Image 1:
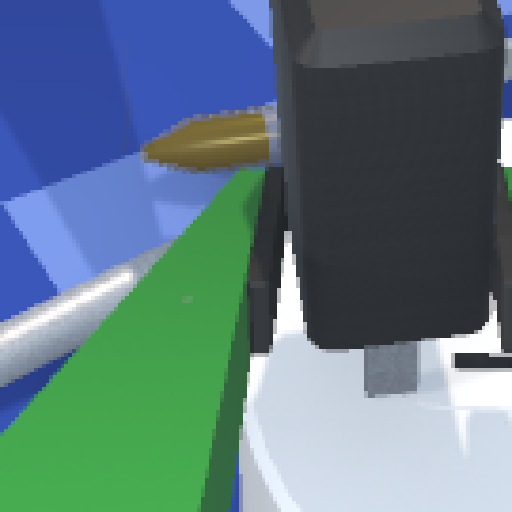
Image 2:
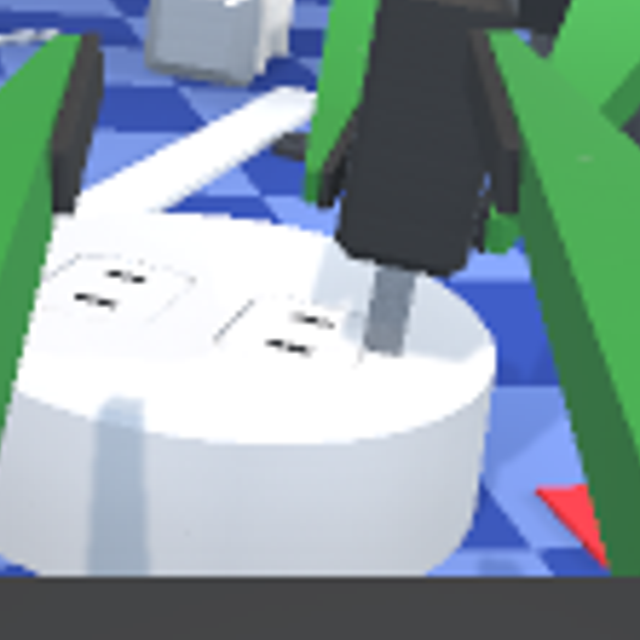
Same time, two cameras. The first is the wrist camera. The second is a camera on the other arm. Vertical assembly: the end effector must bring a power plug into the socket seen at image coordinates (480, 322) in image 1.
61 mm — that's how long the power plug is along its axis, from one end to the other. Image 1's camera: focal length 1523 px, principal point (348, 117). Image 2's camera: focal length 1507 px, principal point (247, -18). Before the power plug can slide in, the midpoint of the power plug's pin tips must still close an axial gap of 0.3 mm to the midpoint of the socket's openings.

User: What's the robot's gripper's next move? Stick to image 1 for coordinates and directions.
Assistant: Swing the power plug's rear end 3° right, pivoting on its tip. Turn it 9° clockwise, as seen from its rear end. Shift the power plug 11.8 mm right and 7.0 mm away from the camera. Then guide it straight in.
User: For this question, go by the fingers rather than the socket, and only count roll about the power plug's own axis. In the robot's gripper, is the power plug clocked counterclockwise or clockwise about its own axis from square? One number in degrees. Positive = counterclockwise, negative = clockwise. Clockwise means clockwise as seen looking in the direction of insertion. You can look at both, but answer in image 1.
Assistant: 9
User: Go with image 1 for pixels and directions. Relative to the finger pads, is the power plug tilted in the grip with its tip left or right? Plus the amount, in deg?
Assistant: 0°
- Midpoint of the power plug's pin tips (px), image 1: (382, 352)
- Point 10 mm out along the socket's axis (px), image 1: (488, 268)
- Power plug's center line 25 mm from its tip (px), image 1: (381, 209)
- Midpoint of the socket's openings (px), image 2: (300, 333)
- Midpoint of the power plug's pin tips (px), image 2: (384, 337)
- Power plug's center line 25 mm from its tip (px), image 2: (412, 191)
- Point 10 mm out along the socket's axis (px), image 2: (308, 274)
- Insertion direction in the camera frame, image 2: [-0.11, 0.98, 0.16]
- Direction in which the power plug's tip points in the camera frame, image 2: [-0.16, 0.97, 0.18]
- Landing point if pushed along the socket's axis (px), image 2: (384, 339)
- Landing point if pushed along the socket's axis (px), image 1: (382, 353)
